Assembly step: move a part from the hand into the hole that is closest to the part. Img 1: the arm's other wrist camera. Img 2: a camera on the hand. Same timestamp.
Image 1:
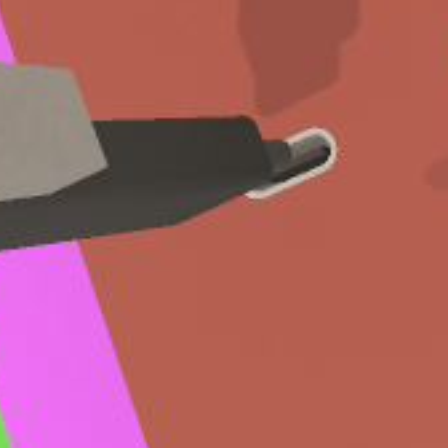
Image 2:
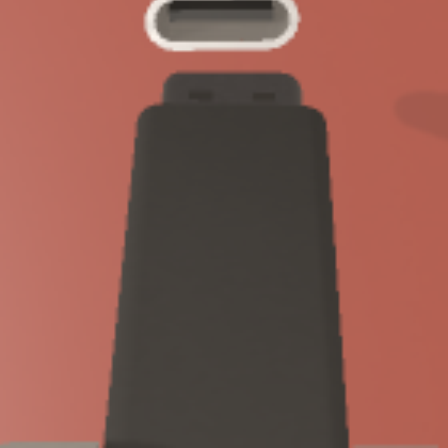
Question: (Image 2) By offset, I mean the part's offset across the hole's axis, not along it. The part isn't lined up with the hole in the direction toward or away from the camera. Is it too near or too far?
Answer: Too far
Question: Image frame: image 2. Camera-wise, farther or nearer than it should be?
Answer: Farther
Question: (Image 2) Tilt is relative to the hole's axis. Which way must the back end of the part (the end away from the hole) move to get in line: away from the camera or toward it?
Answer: Toward it
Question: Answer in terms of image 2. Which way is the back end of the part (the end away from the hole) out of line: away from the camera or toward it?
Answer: Away from the camera
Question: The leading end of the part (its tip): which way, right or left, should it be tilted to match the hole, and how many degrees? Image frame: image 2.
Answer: Left, 5°
